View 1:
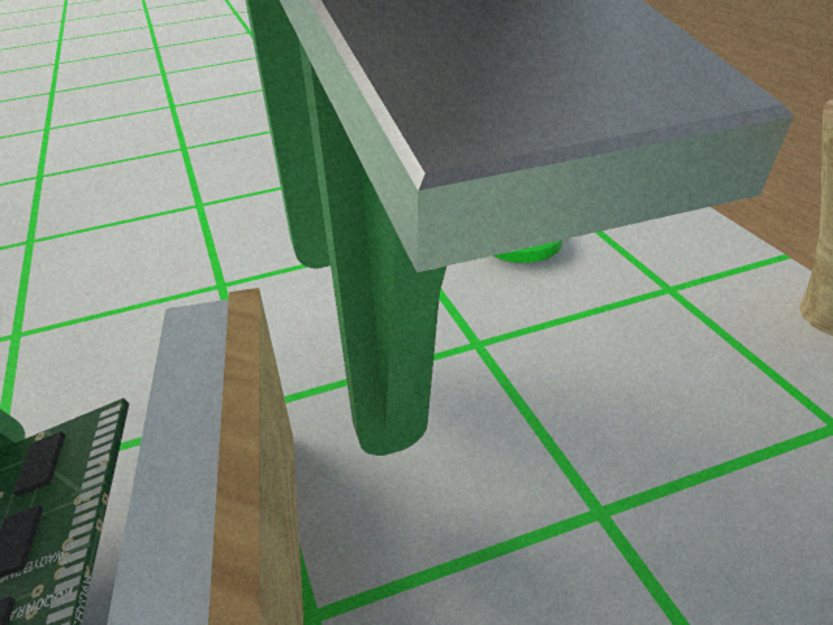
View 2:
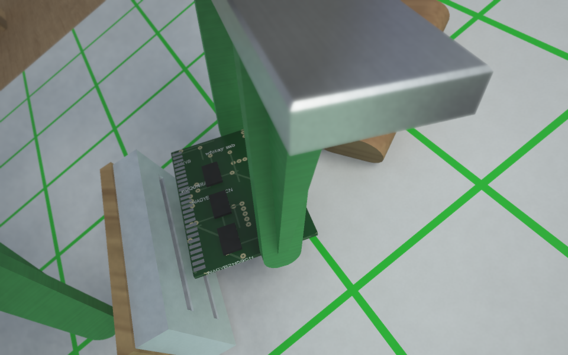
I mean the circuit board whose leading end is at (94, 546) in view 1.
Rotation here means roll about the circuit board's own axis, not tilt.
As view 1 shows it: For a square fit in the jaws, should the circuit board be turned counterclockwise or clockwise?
Counterclockwise

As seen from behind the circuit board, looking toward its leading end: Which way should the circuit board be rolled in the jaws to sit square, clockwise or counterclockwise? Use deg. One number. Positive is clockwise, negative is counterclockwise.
2

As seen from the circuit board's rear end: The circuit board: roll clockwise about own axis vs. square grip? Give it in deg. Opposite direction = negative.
-2

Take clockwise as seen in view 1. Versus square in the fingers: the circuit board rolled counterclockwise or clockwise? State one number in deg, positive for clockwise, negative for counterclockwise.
2
